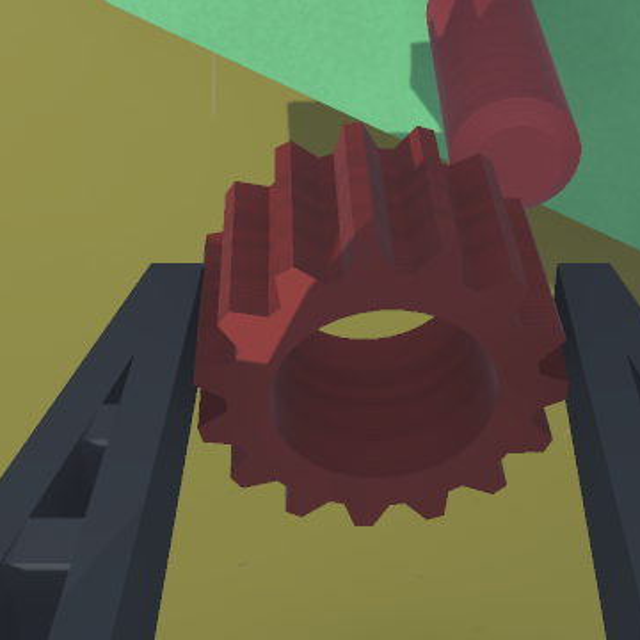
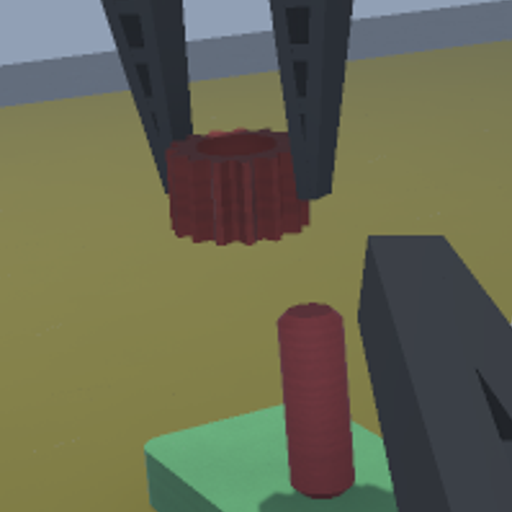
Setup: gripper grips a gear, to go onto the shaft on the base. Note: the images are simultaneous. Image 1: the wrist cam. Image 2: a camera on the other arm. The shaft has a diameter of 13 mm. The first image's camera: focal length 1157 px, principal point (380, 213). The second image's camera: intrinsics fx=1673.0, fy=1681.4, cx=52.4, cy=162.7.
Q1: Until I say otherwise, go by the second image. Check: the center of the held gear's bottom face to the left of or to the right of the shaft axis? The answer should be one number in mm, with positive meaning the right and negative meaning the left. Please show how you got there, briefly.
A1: Leading end at (240, 224), shaft at (309, 310)
Gap along the axis ≈ 15.9 mm
Pushed straight on, it lands at (247, 301)
Its miss has a component of 61.0 px to the left
Scale that way ≈ 5.07 px/mm
Offset = 61.0 / 5.07 = 12.0 mm
Answer: -12.0
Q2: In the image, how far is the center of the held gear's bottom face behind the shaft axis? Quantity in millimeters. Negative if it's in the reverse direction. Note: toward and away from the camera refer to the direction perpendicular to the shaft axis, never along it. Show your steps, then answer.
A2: The second image: leading end at (240, 224), shaft at (309, 310)
The first image: leading end at (369, 263), shaft at (517, 166)
Let g be the gap along the axis, d the offset away from the second image's camera, and s the offset to the right in the second image
s ≈ -12.0 mm
In the second image it looks 17.8 mm out along the axis: 0.95 g + 0.31 d + 0.01 s = 17.8
In the first image it looks 4.9 mm out along the axis: 0.54 g - 0.8 d - 0.26 s = 4.9
Solving: g = 16.1 mm, d = 8.6 mm
Answer: 8.6
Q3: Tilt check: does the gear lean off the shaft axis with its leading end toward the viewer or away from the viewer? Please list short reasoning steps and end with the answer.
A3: Leading end at (240, 224)
10 mm back along its center line: (237, 176)
If it were straight, that would be at (236, 175)
The difference has a component of 0.3 px toward the viewer
At about 1.2 px/mm, that's 0.3 / 1.2 = 0.2 mm
Its rear end leans asin(0.2 / 10) = 1° that way, so its leading end points away from the viewer
Answer: Away
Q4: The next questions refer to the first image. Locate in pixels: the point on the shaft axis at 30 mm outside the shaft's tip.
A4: (571, 377)
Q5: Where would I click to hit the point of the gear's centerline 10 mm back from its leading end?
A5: (378, 341)
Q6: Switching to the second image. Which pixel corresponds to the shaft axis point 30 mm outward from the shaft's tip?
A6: (297, 160)
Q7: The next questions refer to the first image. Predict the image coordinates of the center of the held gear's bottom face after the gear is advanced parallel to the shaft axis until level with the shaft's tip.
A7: (364, 164)
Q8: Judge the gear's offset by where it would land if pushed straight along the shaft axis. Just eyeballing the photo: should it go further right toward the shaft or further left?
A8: It should go further right.
